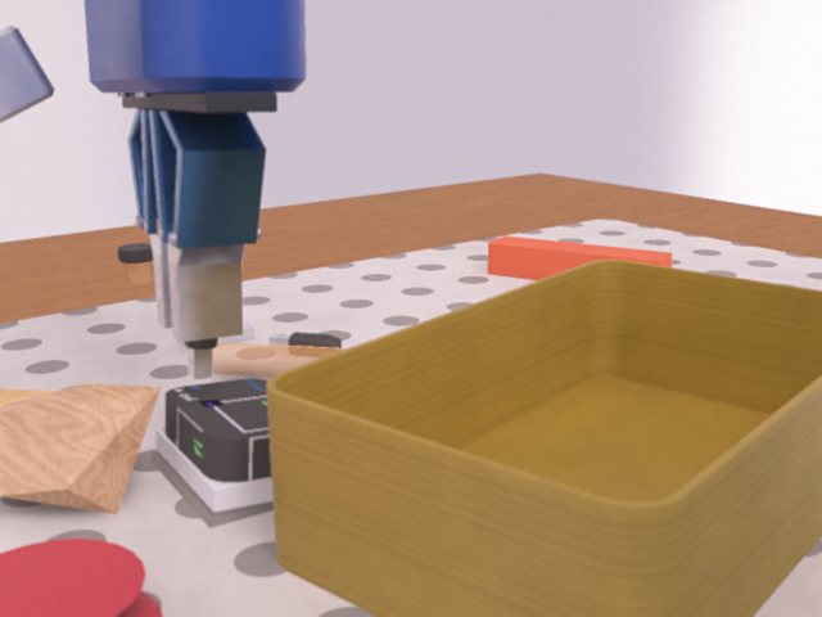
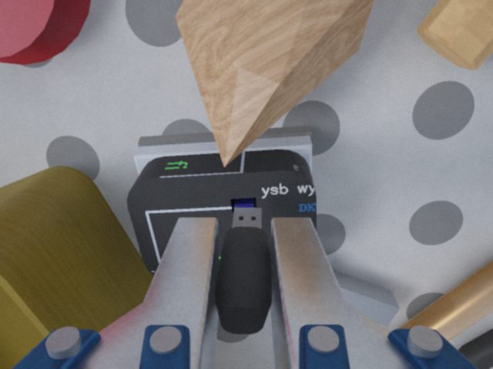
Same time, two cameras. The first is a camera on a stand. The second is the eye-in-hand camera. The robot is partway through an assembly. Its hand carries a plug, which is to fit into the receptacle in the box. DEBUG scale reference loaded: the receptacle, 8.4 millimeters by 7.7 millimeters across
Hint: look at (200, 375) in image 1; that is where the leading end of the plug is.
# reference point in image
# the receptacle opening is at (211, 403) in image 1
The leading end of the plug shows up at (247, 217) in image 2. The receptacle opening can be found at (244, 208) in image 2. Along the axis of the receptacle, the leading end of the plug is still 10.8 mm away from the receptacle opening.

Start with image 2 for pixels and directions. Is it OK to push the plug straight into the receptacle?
Not yet. Twist the plug 5° counterclockwise, as seen from its tail end. Shift the plug 1.4 mm left and 4.0 mm away from the camera. Then guide it straight in.
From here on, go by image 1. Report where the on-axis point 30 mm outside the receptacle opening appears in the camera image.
(212, 327)
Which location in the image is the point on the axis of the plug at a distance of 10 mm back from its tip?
(200, 350)
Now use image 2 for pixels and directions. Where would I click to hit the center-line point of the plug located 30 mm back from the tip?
(243, 292)
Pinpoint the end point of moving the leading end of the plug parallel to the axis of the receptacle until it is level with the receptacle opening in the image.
(249, 198)
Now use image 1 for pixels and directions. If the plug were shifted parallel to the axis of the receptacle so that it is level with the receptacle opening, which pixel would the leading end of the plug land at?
(200, 403)
